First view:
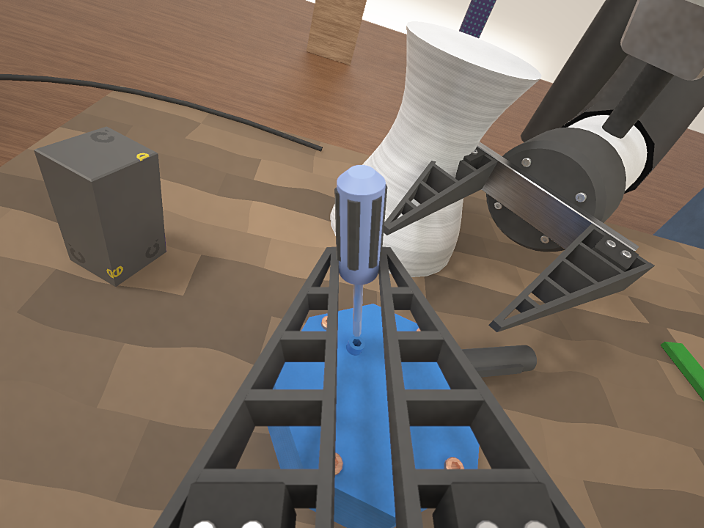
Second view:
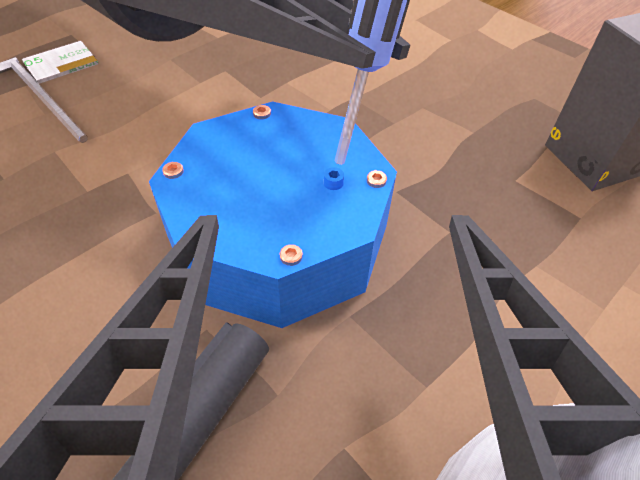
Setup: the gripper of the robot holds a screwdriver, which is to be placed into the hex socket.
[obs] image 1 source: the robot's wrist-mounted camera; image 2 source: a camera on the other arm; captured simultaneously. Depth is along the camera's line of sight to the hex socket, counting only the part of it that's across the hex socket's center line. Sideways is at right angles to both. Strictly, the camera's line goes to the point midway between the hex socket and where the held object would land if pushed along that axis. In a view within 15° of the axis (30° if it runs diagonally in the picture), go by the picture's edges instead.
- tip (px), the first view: [356, 333]
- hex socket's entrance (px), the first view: [356, 342]
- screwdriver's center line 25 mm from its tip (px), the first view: [358, 292]
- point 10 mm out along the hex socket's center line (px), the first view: [364, 328]
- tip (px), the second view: [339, 162]
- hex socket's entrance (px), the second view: [334, 174]
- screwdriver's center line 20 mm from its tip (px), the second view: [353, 107]
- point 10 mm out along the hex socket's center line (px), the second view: [335, 151]
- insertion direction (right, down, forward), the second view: [-0.02, 0.62, 0.78]
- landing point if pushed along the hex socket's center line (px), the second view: [338, 173]
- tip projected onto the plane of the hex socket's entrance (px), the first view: [353, 340]
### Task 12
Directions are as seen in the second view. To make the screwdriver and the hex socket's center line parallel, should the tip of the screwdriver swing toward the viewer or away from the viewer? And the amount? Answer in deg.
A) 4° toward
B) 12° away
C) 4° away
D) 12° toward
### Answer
B
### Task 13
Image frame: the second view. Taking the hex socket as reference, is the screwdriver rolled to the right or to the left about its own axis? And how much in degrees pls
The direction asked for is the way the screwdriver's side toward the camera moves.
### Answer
Hard to tell from this view: somewhere between 11° left and 22° right. A closer look or another angle would help.
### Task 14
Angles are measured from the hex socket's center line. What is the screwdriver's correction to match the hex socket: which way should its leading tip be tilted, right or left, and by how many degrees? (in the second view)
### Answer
Right, 10 degrees
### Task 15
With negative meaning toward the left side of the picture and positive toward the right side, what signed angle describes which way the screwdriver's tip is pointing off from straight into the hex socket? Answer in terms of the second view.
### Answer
-10°
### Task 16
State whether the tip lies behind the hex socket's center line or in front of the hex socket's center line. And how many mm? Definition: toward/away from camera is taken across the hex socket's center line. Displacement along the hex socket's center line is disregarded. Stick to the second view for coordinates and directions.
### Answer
behind, 0.6 mm
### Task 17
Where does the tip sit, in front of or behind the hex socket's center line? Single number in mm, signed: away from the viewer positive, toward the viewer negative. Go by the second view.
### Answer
0.6
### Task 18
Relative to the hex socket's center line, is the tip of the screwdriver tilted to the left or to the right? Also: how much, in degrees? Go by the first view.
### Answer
right, 14°
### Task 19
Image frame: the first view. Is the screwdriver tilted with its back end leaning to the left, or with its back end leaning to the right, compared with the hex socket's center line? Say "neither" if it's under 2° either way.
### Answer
left
